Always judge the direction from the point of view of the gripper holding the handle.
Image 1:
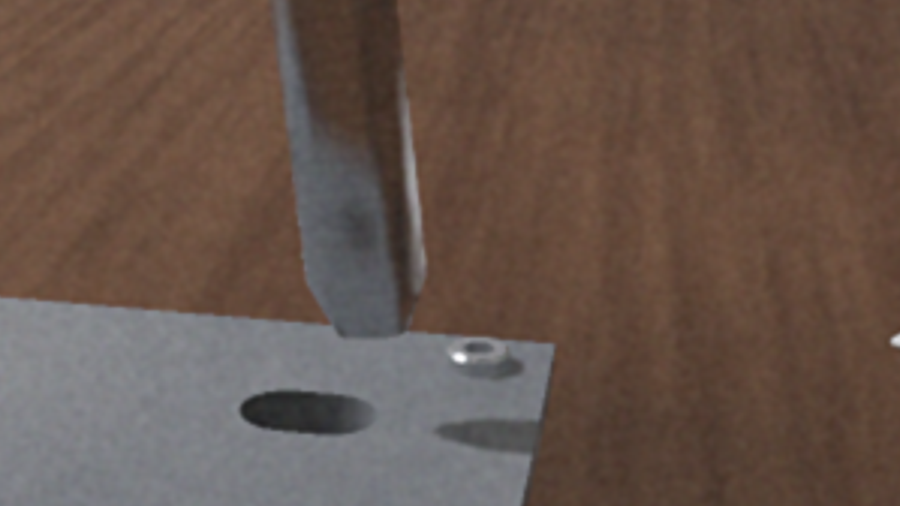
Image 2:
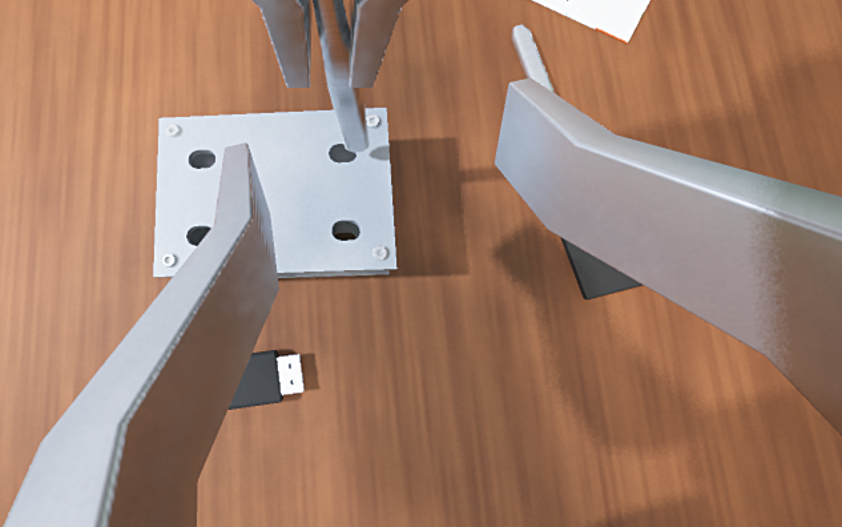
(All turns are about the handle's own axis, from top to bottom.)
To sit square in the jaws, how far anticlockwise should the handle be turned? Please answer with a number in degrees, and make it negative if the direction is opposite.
0
